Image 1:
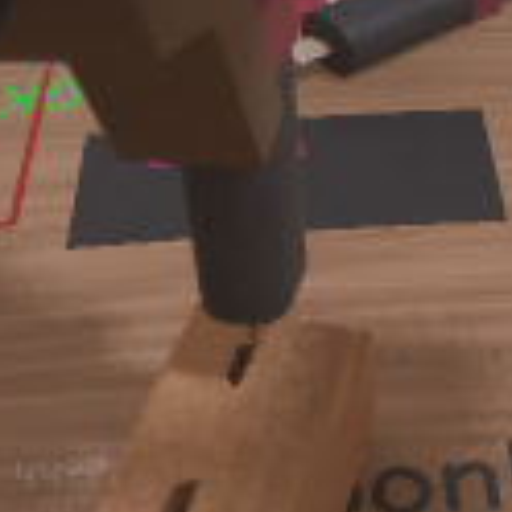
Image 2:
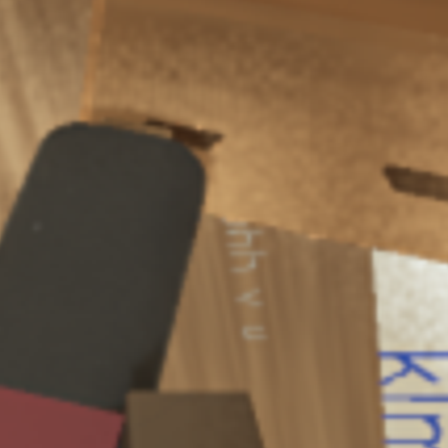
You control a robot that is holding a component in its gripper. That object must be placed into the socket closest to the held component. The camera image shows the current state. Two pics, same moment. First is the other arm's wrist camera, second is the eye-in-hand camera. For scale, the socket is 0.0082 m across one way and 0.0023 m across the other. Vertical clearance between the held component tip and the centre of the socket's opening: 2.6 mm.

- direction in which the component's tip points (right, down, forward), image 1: [-0.01, 0.63, 0.78]
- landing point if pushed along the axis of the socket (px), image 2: (141, 114)

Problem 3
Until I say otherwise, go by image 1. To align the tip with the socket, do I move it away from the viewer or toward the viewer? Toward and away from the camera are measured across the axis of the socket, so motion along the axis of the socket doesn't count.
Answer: toward
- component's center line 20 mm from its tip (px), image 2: (95, 253)
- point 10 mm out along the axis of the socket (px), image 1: (232, 311)
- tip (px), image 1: (260, 328)
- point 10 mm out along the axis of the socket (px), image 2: (166, 194)
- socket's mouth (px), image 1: (239, 362)
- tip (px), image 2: (136, 128)
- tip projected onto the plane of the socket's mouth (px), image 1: (261, 341)
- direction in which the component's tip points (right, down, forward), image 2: [0.26, -0.69, 0.68]
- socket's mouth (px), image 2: (182, 136)
